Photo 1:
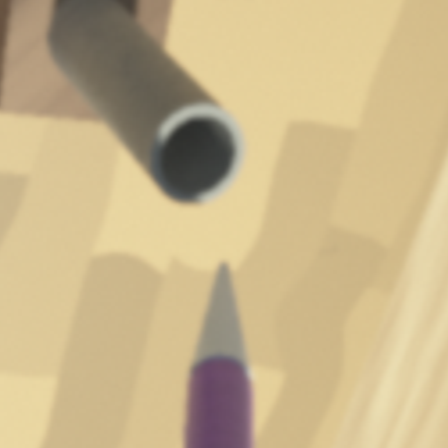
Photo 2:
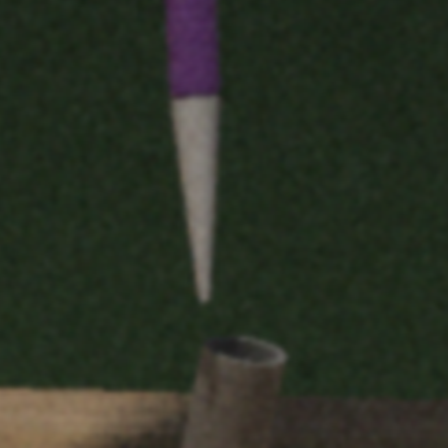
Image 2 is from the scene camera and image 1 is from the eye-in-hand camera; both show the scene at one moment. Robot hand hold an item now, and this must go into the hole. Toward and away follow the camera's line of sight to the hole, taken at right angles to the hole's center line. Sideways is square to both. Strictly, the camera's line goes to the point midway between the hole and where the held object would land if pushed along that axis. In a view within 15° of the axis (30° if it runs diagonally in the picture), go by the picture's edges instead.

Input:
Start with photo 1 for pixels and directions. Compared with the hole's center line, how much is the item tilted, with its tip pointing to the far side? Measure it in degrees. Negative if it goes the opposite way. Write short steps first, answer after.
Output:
Tip at [223, 266]
30 mm back along its center line: [219, 386]
If it were straight, that would be at [321, 383]
The difference has a component of 54.3 px to the near side
At about 7.33 px/mm, that's 54.3 / 7.33 = 7.4 mm
Its rear end leans asin(7.4 / 30) = 14° that way, so its tip points to the far side
=> +14
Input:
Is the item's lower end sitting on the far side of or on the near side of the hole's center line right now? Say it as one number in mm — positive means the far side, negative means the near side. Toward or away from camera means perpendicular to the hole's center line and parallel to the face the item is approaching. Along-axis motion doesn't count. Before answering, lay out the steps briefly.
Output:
Photo 1: tip at [223, 266], hole at [198, 156]
Photo 2: tip at [204, 300], hole at [245, 350]
Let g be the gap along the axis, d the offset away from photo 1's camera, and s the offset to the right in photo 1
s ≈ -6.5 mm
In photo 1 it looks 11.4 mm out along the axis: 0.49 g + 0.87 d + 0.03 s = 11.4
In photo 2 it looks 6.1 mm out along the axis: 0.95 g - 0.3 d - 0.03 s = 6.1
Solving: g = 8.9 mm, d = 8.3 mm
=> +8.3
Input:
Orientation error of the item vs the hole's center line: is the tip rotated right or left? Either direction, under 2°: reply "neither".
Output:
Right
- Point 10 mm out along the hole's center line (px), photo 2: [258, 287]
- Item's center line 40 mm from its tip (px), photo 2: [191, 26]
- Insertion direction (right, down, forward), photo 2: [-0.11, 0.88, 0.46]
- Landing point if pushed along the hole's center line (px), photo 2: [193, 357]
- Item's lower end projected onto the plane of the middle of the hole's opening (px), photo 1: [198, 236]
